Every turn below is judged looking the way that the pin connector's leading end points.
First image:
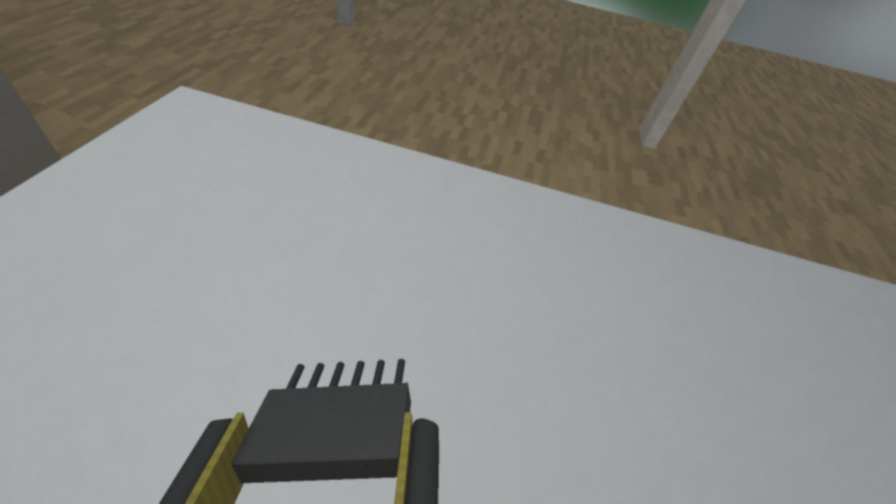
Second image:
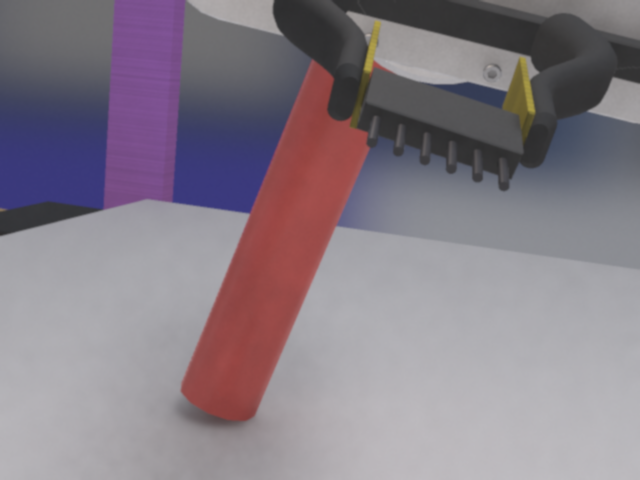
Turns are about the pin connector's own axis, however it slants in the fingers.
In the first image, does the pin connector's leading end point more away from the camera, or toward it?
away
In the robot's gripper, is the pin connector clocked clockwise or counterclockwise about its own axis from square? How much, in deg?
4° counterclockwise
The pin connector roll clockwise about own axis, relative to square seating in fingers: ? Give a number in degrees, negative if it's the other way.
-4
